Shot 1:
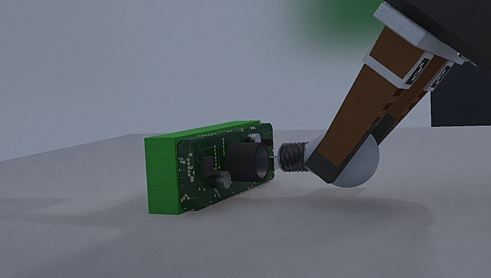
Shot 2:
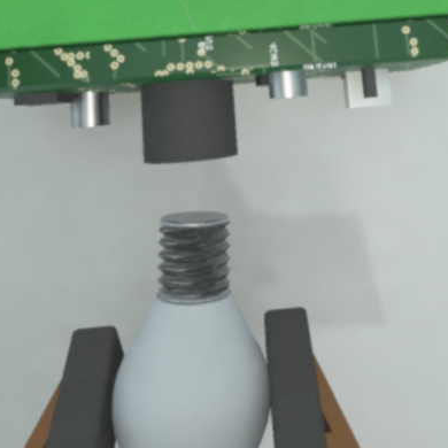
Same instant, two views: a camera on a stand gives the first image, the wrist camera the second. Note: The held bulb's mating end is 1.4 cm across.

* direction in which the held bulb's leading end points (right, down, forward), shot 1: [-0.88, 0.04, 0.47]
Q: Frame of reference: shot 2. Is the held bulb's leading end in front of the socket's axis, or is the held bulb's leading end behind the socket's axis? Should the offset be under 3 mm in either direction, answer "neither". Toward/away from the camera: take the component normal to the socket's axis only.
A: neither
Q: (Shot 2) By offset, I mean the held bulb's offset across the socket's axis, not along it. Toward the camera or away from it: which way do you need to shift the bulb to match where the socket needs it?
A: Away
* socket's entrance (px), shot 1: (261, 162)
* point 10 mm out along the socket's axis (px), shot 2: (194, 209)
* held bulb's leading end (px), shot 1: (283, 157)
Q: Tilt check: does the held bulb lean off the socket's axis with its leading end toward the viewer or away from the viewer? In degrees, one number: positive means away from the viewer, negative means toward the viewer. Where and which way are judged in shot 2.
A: 2
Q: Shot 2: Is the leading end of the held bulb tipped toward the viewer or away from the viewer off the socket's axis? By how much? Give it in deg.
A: away, 2 degrees
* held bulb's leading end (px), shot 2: (194, 216)
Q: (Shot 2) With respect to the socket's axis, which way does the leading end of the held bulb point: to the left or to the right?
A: right
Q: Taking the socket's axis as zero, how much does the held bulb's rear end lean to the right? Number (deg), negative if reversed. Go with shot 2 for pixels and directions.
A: -4
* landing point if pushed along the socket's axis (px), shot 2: (191, 158)
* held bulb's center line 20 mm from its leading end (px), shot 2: (193, 327)
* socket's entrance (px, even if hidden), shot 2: (191, 158)
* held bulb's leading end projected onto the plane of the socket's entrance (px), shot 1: (262, 157)
